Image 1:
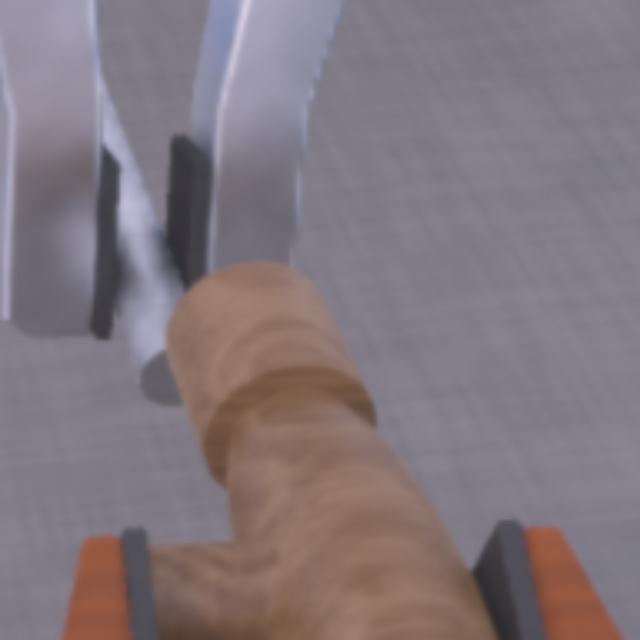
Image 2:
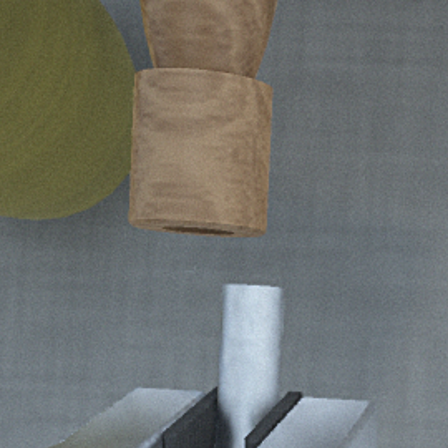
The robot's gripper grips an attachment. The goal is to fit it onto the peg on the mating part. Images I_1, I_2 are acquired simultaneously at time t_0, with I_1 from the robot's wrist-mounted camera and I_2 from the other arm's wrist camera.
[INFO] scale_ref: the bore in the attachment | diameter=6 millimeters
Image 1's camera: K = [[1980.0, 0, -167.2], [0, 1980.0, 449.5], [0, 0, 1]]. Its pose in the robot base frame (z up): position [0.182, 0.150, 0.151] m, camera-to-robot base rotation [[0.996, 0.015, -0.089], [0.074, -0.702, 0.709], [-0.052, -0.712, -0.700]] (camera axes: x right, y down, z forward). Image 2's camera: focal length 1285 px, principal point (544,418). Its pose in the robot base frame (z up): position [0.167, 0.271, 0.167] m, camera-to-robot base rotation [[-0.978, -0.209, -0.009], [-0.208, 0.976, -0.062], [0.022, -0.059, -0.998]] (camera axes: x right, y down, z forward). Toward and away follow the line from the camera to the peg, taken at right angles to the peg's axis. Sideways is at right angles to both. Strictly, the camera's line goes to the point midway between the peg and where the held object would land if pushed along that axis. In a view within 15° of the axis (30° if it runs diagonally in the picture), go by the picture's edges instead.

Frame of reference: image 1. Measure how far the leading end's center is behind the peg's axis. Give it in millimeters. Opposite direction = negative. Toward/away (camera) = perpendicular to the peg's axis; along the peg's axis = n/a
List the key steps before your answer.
Image 1: leading end at (244,327), peg at (177,376)
Image 2: leading end at (198,230), peg at (254,286)
Let g be the gap along the axis, d the offset away from image 1's camera, and s the offset to the right in image 1
s ≈ 5.6 mm
In image 1 it looks -1.6 mm out along the axis: 0.62 g + 0.78 d - 0.02 s = -1.6
In image 2 it looks 4.4 mm out along the axis: 1.0 g - 0.04 d + 0.01 s = 4.4
Solving: g = 4.1 mm, d = -5.2 mm
Answer: -5.2

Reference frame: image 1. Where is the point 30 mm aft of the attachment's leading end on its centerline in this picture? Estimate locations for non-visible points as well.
(368,622)

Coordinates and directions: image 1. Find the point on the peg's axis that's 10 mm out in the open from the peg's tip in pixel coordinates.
(208,461)

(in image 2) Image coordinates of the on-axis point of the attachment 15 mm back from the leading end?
(206,51)

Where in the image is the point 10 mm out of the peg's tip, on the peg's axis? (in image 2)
(259,174)

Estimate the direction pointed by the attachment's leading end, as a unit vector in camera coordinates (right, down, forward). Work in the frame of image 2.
[-0.06, 1.00, 0.05]

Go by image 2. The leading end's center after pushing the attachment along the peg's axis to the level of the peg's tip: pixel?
(196,280)

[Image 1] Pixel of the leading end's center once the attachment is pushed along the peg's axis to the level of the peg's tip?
(230,294)
